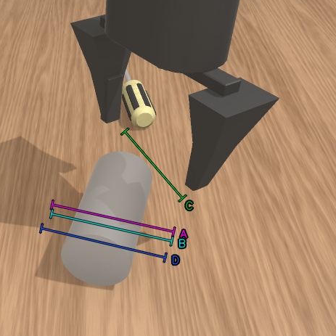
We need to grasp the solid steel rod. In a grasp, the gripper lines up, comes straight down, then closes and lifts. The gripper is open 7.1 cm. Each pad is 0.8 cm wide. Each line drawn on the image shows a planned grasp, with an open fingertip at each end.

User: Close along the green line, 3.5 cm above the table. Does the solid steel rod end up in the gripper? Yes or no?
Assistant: No
